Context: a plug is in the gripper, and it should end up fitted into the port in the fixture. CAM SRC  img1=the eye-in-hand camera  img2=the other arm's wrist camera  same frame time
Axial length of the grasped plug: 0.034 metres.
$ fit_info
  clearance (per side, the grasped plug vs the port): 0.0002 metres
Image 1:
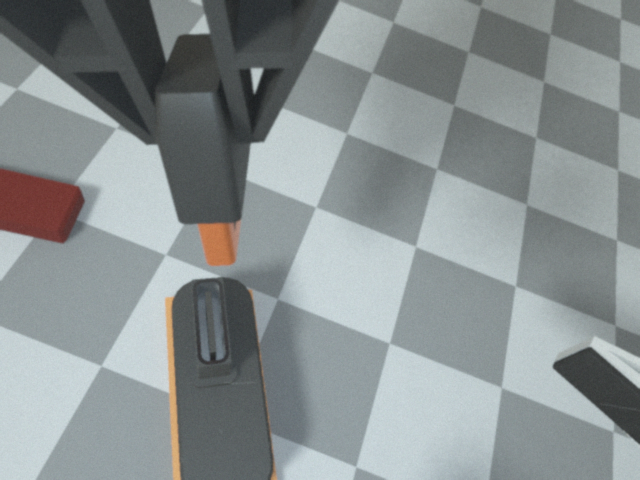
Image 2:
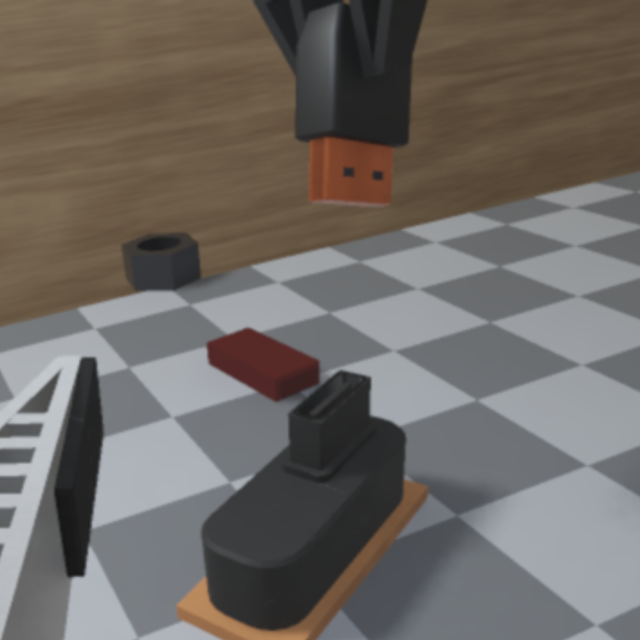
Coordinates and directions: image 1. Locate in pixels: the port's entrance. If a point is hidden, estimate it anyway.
(210, 319)

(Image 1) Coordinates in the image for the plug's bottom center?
(226, 226)

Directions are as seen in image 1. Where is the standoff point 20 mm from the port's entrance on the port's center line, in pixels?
(211, 290)

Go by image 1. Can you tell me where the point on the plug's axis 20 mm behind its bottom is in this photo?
(210, 141)

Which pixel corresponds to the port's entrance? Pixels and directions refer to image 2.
(330, 394)

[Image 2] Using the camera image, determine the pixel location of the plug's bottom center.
(351, 203)

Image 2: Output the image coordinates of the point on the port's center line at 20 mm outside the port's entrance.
(330, 314)

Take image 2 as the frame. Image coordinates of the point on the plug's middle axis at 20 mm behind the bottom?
(354, 98)

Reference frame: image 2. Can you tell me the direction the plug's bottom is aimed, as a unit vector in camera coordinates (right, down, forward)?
[0.01, 0.98, 0.20]

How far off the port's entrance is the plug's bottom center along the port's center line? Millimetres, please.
43.3 mm

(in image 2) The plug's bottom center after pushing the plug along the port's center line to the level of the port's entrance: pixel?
(349, 391)

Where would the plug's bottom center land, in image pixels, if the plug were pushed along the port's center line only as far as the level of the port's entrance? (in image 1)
(221, 307)

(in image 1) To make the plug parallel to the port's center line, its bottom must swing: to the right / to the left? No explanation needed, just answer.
Left

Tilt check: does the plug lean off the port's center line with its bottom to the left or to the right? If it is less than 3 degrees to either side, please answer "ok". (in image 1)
Right

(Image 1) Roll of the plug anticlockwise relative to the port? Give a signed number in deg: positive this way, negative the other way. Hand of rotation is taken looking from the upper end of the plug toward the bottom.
-11

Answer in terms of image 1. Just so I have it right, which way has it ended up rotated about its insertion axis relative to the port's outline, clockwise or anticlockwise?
Clockwise

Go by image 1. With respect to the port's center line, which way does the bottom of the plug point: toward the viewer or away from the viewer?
Toward

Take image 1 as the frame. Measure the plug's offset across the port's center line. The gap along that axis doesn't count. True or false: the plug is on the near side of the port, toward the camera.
False

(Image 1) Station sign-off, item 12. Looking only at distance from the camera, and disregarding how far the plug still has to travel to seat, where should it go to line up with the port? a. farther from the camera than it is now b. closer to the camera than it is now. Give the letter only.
b

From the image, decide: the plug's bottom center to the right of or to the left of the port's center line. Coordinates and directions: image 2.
Right
